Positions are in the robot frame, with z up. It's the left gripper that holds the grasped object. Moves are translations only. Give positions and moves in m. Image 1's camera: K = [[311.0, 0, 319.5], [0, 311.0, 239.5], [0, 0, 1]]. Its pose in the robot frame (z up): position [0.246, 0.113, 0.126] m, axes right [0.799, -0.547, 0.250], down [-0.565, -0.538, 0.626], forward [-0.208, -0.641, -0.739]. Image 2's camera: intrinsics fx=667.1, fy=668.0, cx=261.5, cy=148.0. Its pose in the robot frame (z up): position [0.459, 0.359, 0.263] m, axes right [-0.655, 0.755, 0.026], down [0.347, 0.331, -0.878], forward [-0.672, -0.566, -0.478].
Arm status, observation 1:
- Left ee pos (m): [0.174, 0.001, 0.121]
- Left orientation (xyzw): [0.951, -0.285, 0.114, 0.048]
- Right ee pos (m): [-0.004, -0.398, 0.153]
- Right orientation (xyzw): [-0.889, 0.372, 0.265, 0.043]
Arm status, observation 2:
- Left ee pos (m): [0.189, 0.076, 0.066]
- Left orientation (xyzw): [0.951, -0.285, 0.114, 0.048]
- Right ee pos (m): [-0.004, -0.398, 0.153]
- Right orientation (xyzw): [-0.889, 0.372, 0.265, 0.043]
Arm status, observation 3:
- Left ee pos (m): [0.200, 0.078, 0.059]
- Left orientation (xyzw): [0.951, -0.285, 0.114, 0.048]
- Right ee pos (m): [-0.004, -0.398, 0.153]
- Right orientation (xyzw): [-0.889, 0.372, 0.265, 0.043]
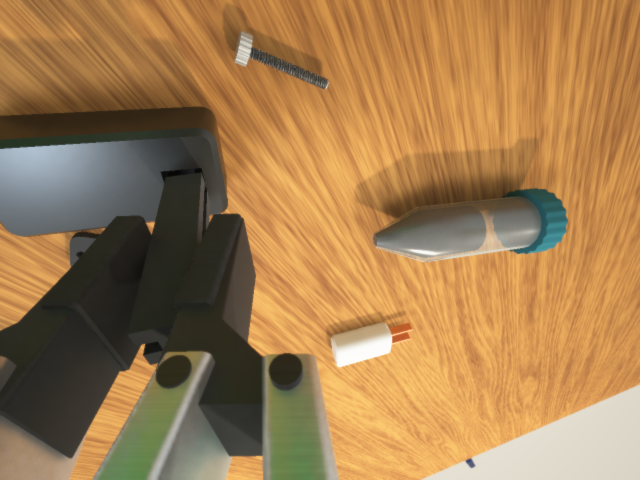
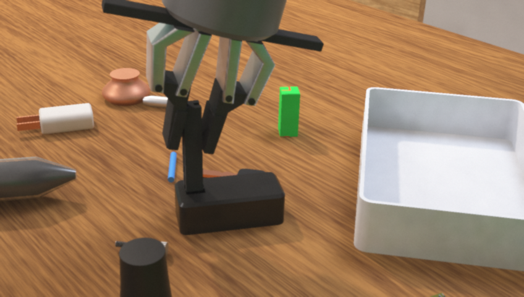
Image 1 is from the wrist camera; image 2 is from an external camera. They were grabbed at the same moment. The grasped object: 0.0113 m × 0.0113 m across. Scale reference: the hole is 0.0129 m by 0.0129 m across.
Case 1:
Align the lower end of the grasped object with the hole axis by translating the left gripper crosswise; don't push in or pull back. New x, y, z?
[0.200, 0.079, 0.059]
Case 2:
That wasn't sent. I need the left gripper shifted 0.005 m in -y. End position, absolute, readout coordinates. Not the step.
[0.200, 0.073, 0.059]
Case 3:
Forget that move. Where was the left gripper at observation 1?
[0.174, 0.001, 0.121]
